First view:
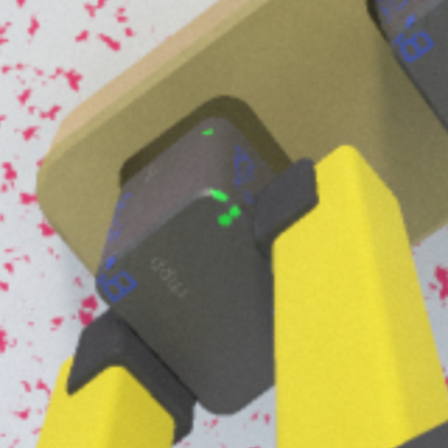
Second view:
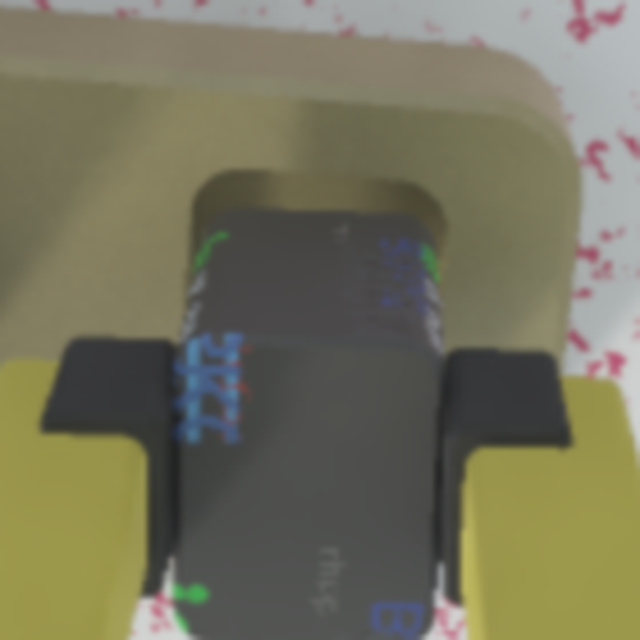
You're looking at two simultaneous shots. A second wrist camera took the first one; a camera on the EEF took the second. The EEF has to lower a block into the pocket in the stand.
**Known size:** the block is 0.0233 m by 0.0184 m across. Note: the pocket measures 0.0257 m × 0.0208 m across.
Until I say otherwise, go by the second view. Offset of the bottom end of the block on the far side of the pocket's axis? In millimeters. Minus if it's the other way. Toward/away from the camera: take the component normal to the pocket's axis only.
0.2

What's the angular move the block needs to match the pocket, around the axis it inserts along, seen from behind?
2.7 degrees clockwise

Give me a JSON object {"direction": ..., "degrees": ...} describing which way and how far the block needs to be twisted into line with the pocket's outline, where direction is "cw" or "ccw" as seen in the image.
{"direction": "cw", "degrees": 2.7}

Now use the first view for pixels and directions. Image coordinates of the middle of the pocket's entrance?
(227, 204)

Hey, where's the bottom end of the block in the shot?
(222, 218)

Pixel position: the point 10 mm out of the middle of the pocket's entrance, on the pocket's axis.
(226, 229)

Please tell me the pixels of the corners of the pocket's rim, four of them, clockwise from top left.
(105, 174), (231, 82), (347, 234), (224, 319)

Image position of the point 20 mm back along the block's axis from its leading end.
(218, 273)

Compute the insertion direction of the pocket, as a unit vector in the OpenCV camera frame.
[-0.03, -0.39, 0.92]

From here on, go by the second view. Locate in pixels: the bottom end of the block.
(316, 348)

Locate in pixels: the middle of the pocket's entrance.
(311, 326)

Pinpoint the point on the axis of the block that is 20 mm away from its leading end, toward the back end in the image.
(310, 441)

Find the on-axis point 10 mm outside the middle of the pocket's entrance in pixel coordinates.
(308, 368)

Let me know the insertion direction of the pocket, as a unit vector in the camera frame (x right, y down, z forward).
[-0.03, -0.39, 0.92]

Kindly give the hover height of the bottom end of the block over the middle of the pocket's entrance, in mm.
4.8

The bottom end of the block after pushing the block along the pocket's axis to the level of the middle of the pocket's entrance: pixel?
(318, 329)

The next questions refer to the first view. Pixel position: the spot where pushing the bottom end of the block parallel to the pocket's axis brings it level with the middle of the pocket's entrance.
(223, 206)
